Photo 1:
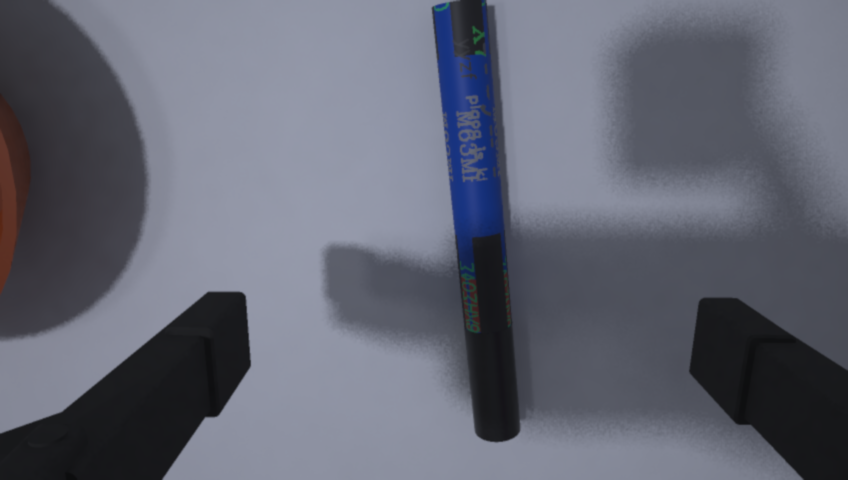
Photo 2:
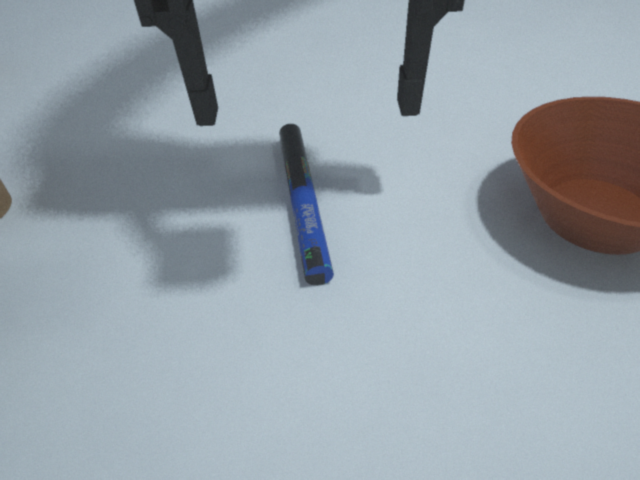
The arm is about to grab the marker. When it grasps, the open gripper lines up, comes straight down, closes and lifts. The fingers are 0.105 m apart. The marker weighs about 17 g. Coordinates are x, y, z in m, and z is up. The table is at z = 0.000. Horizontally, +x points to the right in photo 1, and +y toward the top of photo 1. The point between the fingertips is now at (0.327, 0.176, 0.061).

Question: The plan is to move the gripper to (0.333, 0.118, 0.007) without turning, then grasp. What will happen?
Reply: It's held firmly, and lifts cleanly.

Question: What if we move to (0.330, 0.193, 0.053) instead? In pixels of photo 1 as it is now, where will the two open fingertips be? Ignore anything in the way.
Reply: (263, 252) and (699, 257)

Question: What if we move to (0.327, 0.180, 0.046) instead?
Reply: (264, 291) and (670, 296)
